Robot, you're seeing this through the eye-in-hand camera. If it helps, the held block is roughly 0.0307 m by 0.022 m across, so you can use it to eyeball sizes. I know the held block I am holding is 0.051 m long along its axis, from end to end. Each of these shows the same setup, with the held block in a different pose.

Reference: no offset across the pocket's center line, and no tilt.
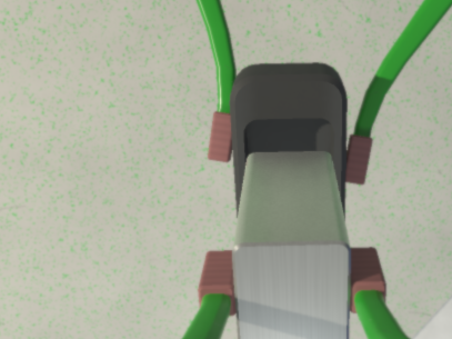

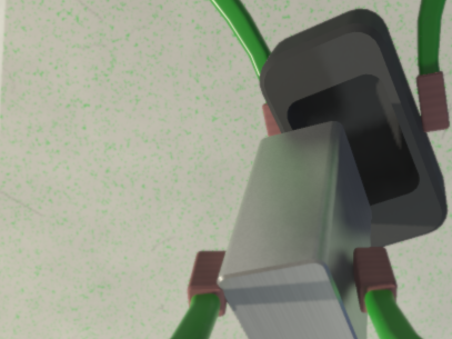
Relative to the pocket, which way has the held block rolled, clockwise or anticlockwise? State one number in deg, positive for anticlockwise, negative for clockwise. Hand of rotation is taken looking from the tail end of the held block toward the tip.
-6
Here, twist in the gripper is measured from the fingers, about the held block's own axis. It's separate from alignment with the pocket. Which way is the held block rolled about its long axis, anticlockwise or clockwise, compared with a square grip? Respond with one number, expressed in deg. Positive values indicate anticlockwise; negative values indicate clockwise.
18
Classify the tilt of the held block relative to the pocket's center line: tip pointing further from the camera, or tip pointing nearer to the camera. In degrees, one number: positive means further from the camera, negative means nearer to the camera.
-7
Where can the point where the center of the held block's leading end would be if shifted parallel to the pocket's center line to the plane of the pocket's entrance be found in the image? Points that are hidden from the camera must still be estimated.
x=319, y=168

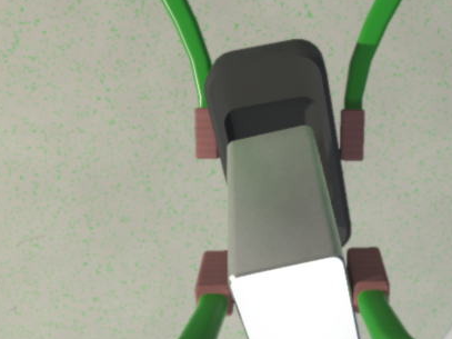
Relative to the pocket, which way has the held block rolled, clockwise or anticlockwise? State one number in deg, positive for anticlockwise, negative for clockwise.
1
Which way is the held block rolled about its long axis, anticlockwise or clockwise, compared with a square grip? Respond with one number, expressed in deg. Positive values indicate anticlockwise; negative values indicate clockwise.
11
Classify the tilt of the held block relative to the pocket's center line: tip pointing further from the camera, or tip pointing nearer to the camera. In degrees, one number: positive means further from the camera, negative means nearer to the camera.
-10
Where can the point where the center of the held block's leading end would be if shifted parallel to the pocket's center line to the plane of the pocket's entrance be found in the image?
x=281, y=163

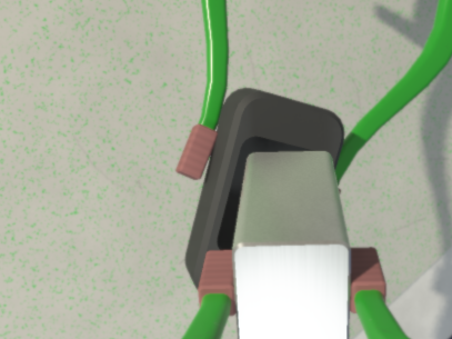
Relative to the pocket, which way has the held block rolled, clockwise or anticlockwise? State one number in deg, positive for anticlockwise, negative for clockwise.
19
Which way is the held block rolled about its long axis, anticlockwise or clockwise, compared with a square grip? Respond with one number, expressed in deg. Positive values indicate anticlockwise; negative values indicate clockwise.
0
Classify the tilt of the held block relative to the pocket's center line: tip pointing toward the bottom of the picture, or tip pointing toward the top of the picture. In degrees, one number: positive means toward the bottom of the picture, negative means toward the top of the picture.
-9
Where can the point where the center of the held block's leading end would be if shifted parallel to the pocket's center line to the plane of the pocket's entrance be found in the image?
x=275, y=194

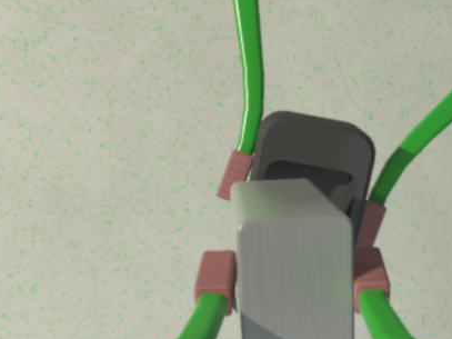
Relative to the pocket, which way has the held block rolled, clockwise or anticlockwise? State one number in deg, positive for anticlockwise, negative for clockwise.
12
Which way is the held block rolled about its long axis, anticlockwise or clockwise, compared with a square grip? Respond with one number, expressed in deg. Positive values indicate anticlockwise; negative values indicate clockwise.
0
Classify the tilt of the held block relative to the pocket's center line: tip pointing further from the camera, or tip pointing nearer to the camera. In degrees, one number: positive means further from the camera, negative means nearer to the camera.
2
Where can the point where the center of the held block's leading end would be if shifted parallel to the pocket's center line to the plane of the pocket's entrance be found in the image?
x=272, y=226

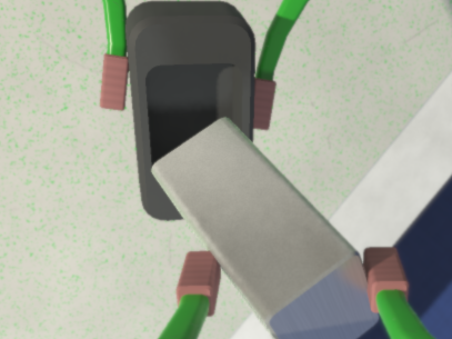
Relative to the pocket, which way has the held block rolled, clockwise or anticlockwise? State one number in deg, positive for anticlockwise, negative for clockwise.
26
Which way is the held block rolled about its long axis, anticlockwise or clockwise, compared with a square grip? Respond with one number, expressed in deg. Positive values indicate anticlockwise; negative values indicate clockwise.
16
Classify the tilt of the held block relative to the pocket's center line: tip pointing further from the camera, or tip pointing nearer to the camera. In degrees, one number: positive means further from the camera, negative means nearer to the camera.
-14
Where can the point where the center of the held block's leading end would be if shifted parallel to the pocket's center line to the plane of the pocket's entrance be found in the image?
x=196, y=134

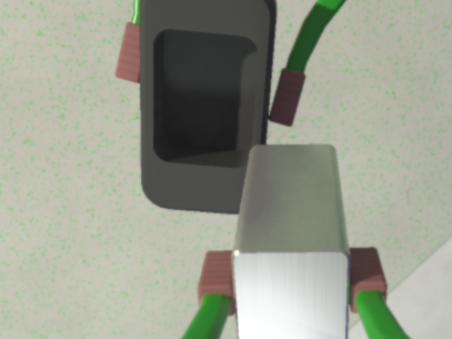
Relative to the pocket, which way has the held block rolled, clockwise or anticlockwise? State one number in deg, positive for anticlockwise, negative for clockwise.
7
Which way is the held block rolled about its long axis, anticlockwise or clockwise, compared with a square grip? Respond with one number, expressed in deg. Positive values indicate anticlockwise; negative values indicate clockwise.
0
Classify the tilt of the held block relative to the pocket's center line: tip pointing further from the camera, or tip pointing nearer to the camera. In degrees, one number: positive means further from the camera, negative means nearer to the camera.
-4
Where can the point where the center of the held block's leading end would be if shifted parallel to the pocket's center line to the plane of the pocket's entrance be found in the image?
x=293, y=186

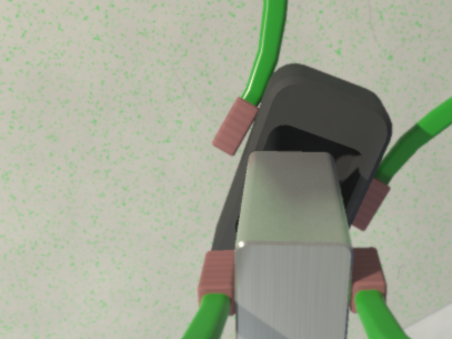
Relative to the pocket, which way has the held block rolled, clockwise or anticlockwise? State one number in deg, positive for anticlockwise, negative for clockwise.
19
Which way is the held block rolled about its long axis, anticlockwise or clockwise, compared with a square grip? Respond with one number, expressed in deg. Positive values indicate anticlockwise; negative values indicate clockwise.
-3
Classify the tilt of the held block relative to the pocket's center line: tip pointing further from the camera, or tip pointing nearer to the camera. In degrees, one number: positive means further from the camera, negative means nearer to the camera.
0
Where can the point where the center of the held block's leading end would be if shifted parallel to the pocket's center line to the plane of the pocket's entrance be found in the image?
x=290, y=205
